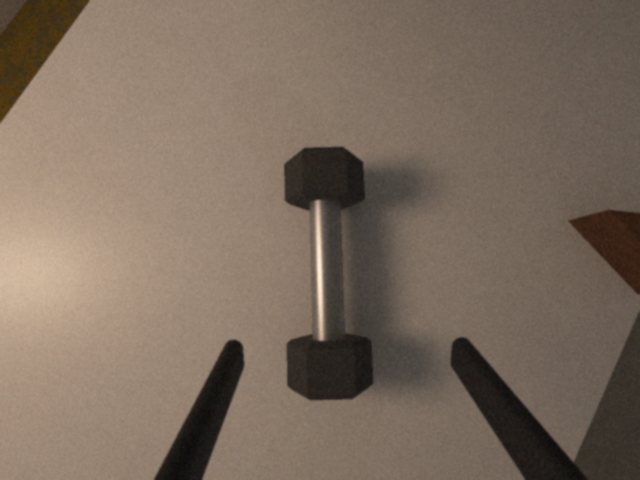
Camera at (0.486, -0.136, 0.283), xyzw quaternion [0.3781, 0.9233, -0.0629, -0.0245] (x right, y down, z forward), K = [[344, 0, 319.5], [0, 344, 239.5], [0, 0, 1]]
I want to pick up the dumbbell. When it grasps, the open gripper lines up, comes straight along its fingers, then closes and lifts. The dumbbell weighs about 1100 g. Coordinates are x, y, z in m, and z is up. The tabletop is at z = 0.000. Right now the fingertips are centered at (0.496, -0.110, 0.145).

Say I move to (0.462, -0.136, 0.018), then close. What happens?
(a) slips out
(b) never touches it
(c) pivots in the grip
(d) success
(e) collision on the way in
d
